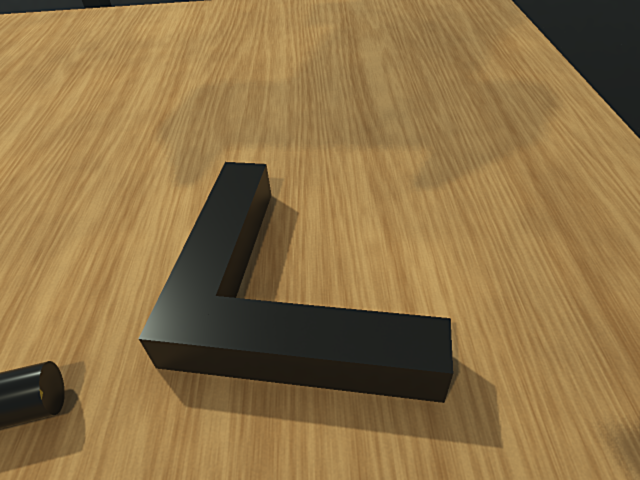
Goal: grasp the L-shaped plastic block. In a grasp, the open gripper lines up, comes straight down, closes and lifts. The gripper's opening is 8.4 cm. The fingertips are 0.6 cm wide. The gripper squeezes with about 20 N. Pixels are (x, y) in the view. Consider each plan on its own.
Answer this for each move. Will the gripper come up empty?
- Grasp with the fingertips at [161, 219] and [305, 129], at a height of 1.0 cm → Yes
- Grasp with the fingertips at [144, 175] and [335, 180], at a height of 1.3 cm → No
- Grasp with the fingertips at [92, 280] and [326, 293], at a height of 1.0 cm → No
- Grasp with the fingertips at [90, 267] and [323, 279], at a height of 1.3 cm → No
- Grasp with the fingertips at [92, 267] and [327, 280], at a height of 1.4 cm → No
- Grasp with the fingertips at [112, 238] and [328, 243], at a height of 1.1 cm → No
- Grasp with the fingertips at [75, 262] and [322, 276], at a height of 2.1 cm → Yes
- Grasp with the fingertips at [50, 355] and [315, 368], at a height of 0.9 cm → Yes
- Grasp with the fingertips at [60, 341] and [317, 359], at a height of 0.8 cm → Yes
